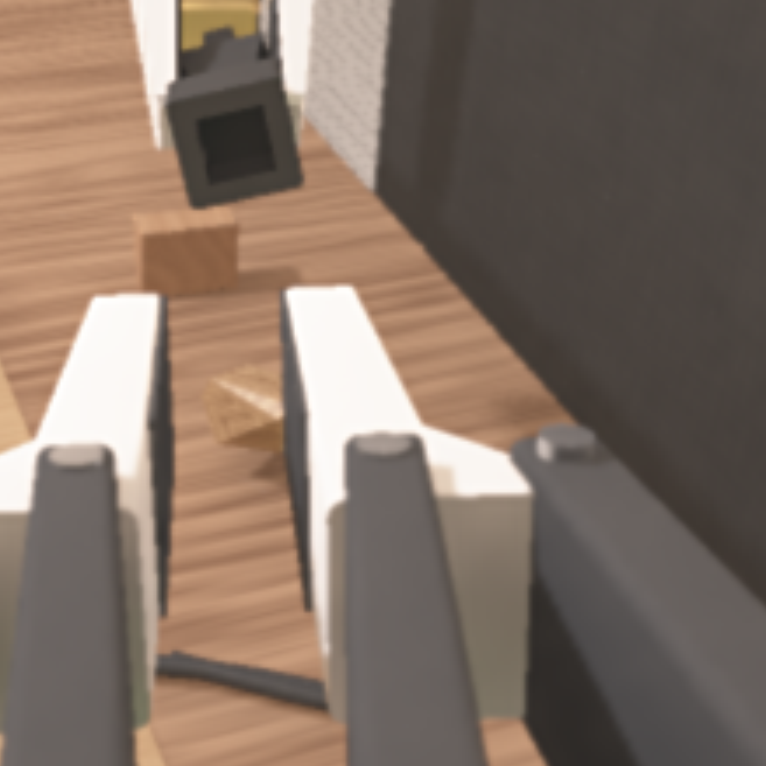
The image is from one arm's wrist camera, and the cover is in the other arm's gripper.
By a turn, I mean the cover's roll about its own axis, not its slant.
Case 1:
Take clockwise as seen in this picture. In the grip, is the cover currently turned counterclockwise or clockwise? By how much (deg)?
counterclockwise, 13.0 degrees
